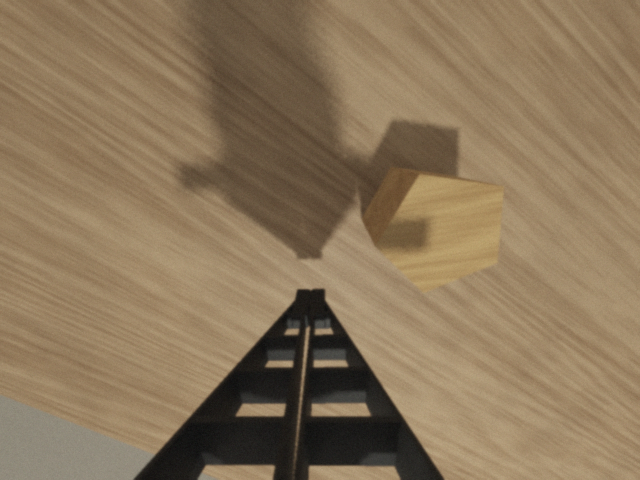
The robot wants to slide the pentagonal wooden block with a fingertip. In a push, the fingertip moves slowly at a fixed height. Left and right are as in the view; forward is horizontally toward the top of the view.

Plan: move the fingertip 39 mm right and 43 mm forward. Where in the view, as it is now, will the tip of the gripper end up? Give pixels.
(387, 222)

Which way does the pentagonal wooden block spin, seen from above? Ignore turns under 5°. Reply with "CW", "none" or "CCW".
CW
